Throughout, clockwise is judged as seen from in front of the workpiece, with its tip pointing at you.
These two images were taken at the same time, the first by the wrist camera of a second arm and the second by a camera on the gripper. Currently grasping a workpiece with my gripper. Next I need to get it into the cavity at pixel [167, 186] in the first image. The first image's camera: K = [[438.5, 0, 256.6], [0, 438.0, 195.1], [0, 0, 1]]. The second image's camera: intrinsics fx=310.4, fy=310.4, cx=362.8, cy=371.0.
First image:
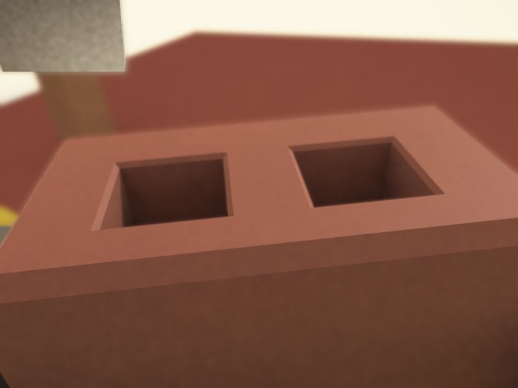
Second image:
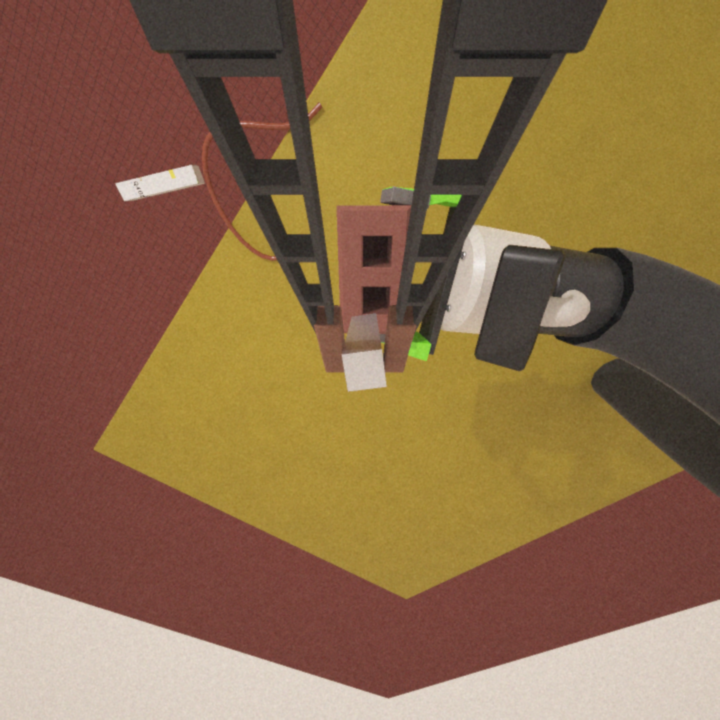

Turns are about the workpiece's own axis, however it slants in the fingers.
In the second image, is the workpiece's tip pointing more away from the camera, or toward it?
Away

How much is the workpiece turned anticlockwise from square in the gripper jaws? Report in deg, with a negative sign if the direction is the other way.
-8
